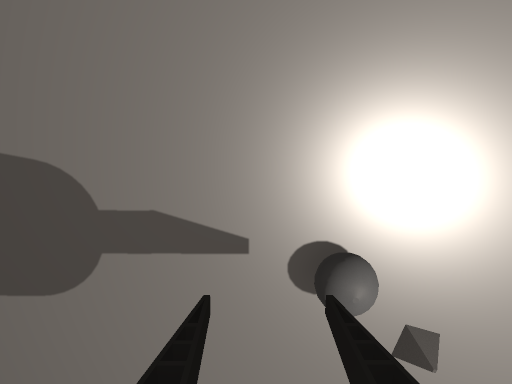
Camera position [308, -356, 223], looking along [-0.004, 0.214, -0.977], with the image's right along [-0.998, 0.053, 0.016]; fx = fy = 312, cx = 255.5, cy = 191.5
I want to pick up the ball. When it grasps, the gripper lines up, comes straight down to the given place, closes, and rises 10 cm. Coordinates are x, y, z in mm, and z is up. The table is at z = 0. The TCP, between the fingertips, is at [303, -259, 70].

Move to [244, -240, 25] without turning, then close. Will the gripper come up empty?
No

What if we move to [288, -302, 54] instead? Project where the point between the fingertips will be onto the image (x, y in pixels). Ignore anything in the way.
[290, 219]

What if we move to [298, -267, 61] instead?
[276, 282]
